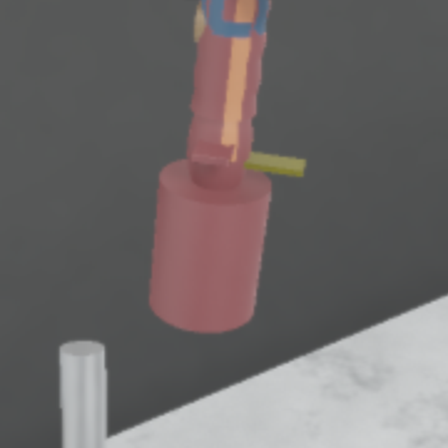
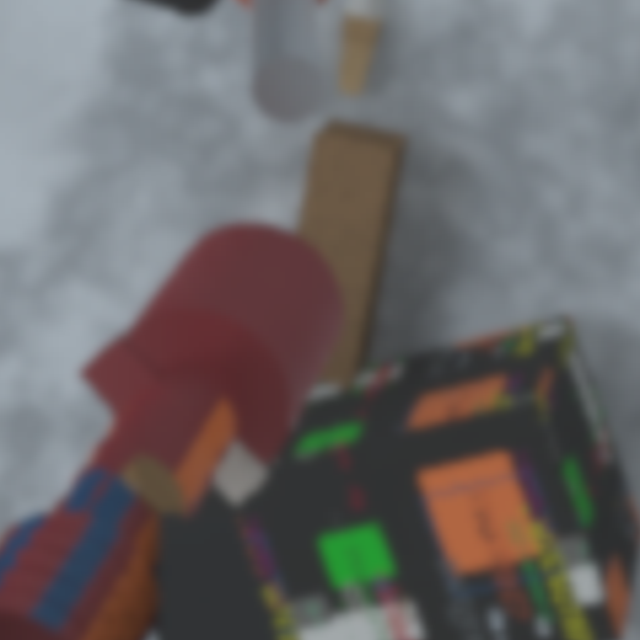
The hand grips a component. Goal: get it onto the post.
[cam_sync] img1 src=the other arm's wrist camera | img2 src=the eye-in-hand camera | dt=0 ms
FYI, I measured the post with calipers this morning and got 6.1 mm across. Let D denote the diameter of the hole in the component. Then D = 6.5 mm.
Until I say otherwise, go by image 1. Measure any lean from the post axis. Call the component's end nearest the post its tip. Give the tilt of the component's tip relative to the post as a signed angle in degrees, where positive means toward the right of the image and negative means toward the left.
-4°
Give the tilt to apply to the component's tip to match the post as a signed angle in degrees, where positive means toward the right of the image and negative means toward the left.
+4°
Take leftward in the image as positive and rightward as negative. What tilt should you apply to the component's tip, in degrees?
-4°
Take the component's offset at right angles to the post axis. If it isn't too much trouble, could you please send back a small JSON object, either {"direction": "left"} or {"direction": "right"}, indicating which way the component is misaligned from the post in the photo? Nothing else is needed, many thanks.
{"direction": "right"}
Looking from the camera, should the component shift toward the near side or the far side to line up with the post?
Near side
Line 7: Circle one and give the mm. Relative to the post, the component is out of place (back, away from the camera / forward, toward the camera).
Back, away from the camera, 7 mm
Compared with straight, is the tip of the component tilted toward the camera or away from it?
The tip is tilted 14° away from the camera.
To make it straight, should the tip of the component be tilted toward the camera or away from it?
The tip should be tilted 14° toward the camera.
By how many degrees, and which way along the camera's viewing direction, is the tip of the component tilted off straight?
14° away from the camera
